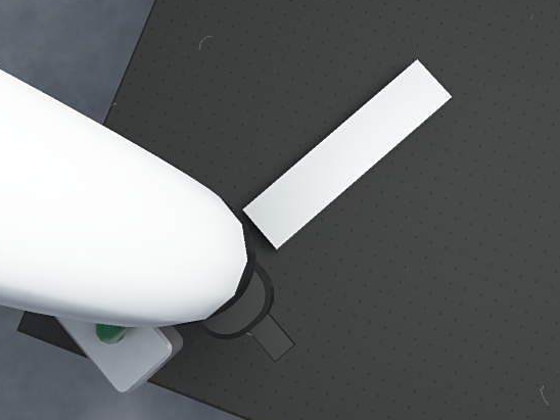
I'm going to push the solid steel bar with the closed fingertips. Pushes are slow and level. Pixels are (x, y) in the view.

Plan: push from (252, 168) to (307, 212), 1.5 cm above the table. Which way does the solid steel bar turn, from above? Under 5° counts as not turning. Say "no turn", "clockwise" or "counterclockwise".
counterclockwise
